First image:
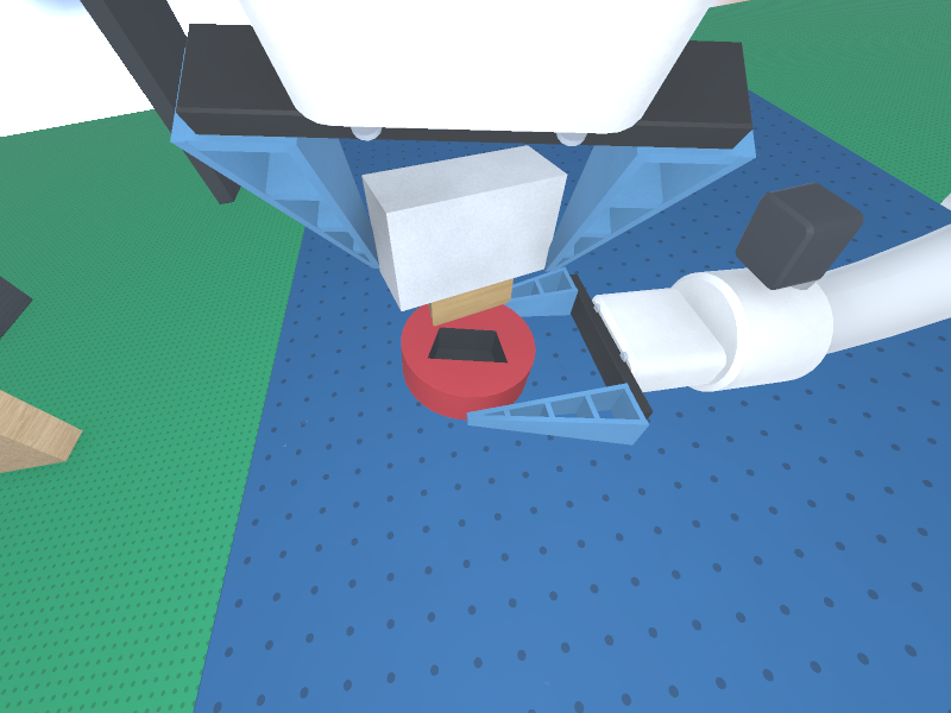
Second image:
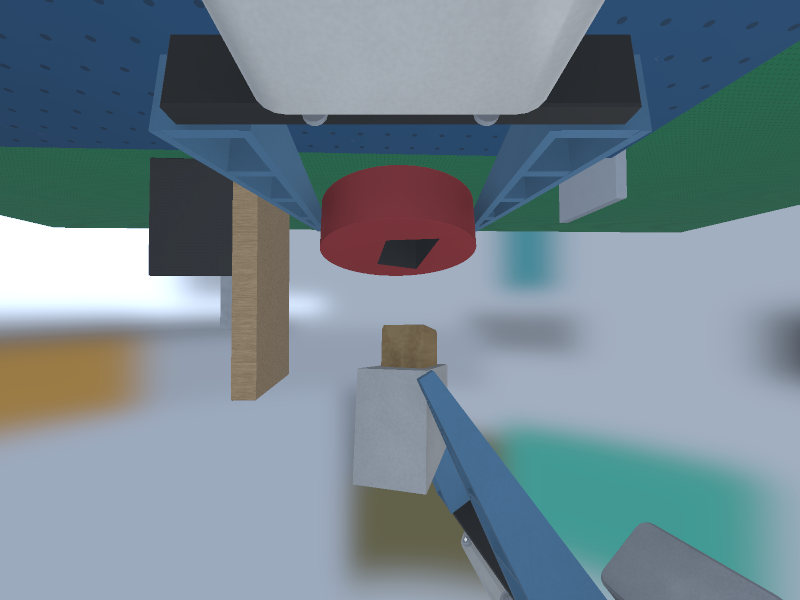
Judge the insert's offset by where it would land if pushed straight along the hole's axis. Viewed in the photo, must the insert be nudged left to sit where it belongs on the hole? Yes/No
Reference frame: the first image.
No
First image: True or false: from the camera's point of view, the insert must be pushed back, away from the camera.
True
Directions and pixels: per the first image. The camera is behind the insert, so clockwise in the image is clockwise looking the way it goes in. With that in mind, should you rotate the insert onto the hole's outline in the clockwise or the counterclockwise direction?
Rotate it in the clockwise direction.
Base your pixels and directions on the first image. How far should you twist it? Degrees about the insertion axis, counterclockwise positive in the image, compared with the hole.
-26
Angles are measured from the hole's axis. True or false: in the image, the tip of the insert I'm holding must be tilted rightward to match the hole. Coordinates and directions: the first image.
False
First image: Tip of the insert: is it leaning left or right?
Right.
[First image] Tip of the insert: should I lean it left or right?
Left.
